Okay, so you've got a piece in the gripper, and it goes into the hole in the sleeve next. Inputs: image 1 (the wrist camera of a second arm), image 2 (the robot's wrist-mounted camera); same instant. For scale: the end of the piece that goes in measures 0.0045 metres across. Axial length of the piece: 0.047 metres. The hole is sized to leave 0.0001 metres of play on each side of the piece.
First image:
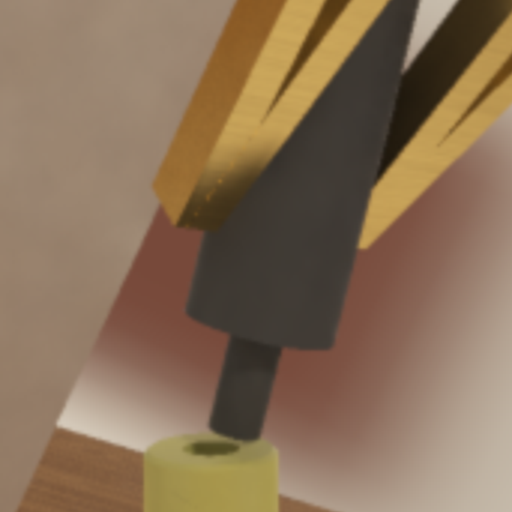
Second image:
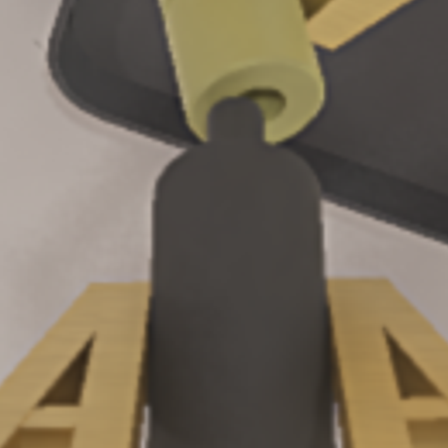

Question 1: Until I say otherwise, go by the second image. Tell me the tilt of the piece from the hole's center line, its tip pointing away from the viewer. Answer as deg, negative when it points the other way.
+10
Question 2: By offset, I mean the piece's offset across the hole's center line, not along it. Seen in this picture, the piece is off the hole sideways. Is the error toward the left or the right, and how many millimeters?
Toward the left, 2 mm
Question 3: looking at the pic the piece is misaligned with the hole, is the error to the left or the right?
to the left
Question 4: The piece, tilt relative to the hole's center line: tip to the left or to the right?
right
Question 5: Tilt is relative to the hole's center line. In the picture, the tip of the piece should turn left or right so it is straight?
left
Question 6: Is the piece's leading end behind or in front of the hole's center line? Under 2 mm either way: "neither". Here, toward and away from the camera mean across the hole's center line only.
neither
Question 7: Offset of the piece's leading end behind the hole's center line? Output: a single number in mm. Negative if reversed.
-1
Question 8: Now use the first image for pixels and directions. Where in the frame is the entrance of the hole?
(210, 448)
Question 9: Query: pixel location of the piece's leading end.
(233, 432)
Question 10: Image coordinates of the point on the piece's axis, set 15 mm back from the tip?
(275, 260)
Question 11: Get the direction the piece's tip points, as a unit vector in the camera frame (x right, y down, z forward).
[-0.24, 0.96, 0.16]
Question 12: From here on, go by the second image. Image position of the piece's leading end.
(235, 116)
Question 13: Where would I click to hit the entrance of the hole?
(257, 106)
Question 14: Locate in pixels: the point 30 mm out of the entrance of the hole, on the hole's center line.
(343, 434)
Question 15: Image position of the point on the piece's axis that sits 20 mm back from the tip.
(238, 307)
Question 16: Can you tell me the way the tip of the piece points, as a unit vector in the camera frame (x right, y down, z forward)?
[-0.03, -0.62, 0.78]
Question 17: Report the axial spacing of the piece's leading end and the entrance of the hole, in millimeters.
1 mm
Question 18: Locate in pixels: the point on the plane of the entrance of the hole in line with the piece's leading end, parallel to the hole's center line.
(232, 105)
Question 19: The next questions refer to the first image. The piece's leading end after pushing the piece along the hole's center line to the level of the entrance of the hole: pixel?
(233, 445)
